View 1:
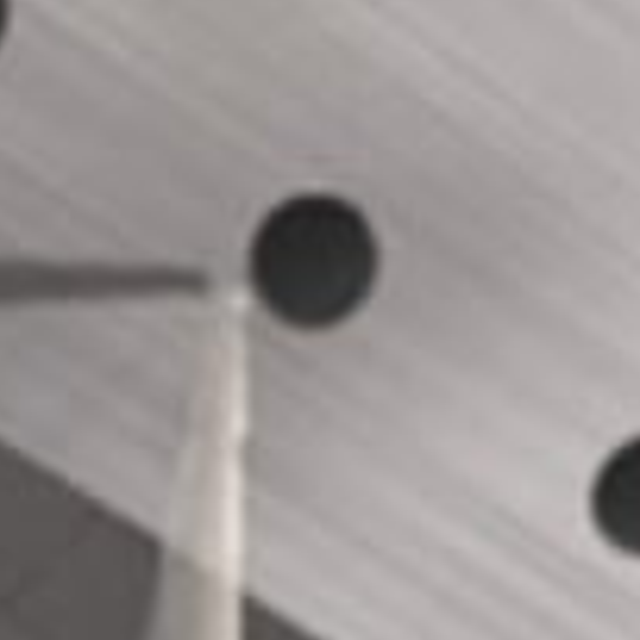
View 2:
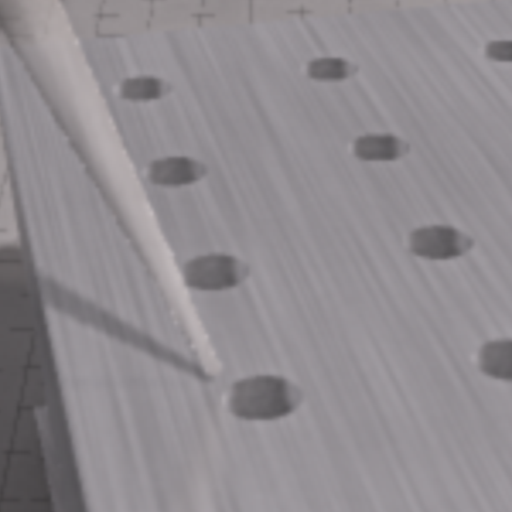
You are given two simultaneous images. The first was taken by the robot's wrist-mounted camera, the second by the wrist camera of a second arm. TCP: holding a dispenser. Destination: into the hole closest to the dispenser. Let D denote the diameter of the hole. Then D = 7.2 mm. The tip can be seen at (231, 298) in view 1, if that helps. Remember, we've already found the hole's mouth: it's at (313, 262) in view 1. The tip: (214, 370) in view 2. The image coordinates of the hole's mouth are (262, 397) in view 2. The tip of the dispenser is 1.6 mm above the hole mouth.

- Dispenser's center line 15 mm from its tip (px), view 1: (212, 458)
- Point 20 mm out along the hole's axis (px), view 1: (341, 352)
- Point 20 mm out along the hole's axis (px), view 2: (248, 192)
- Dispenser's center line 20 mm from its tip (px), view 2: (123, 194)
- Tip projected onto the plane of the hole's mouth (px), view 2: (215, 386)
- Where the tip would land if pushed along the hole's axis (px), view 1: (230, 291)

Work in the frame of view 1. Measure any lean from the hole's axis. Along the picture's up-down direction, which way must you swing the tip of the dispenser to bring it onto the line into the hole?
Downward

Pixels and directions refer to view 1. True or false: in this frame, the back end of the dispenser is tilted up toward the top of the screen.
False

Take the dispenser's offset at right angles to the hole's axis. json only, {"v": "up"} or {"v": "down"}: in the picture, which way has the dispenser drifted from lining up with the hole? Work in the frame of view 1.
{"v": "down"}

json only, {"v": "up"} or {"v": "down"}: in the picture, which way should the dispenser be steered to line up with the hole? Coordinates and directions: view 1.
{"v": "up"}

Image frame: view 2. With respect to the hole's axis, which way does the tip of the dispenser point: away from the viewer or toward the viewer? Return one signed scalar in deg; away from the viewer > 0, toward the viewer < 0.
8

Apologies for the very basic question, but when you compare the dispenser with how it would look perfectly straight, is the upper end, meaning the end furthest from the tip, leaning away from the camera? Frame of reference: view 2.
No

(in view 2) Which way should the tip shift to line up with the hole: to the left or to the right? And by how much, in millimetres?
4.0 mm right

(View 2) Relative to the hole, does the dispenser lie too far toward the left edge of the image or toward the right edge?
It lies too far toward the left edge.
